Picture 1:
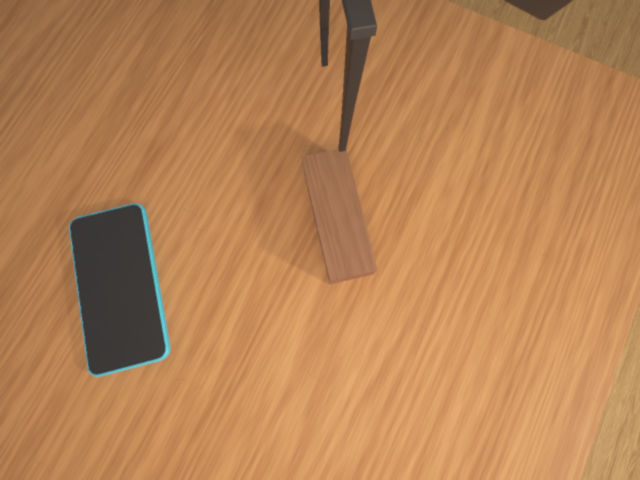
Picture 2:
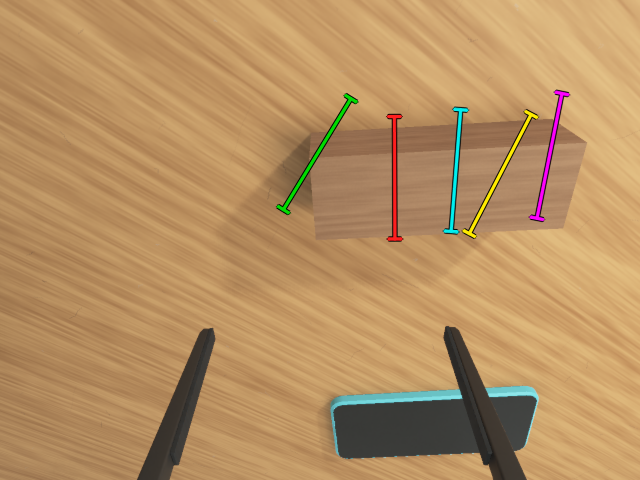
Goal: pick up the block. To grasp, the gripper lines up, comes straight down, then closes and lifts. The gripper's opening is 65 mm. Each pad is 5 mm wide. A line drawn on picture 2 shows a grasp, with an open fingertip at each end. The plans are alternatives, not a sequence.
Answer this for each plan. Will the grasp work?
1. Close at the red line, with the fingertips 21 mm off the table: Yes.
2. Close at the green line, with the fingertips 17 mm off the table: No.
